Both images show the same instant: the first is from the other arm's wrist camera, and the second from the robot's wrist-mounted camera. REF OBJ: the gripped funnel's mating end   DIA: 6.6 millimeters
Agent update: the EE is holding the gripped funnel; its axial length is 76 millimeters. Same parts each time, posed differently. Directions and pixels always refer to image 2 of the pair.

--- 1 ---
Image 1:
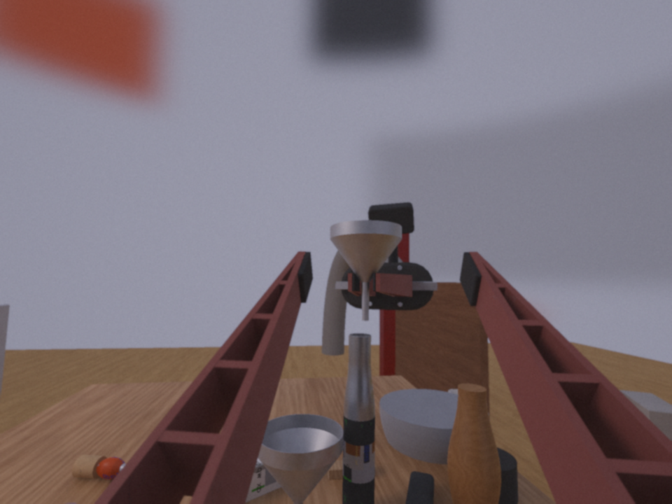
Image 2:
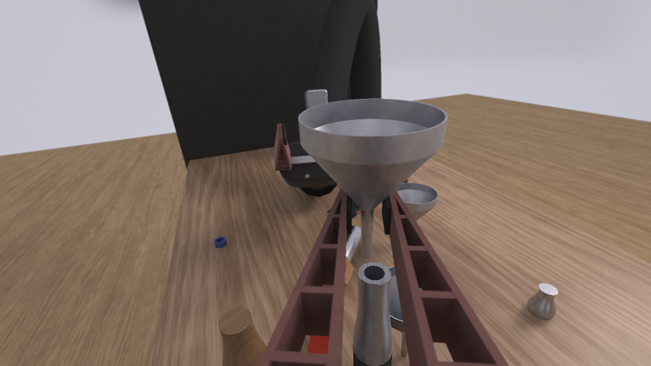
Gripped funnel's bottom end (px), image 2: (366, 256)
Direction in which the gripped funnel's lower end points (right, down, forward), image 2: [0.05, 0.88, 0.47]

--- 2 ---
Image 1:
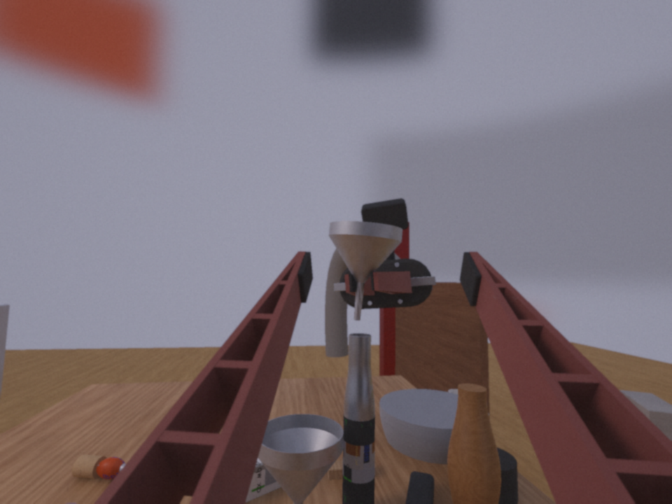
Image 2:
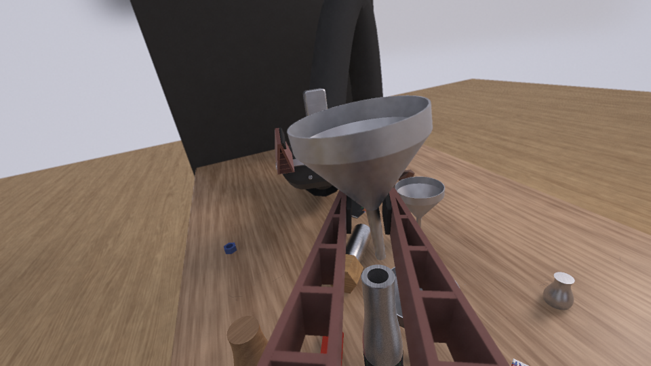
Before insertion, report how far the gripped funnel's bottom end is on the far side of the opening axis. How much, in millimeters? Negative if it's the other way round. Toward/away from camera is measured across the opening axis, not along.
1
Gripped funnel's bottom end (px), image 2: (380, 256)
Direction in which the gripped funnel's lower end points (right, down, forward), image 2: [0.22, 0.88, 0.41]

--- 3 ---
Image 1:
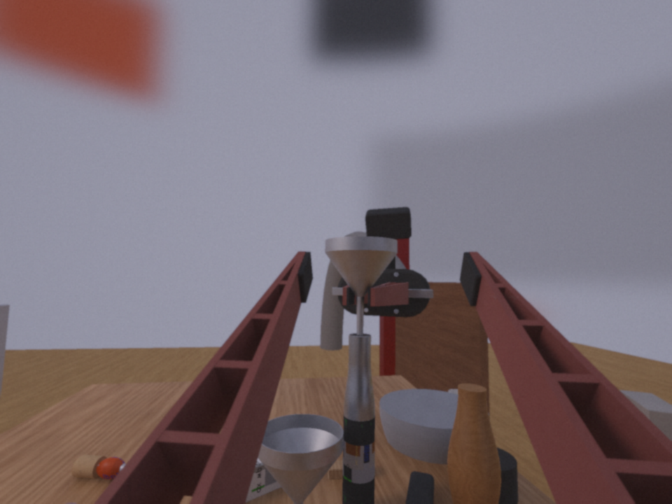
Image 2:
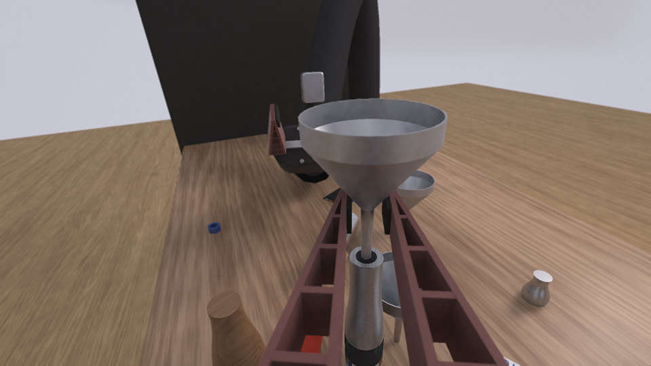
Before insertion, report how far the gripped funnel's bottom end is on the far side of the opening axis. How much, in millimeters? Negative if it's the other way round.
0
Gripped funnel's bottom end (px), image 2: (366, 256)
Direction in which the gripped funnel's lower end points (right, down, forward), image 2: [0.05, 0.88, 0.47]
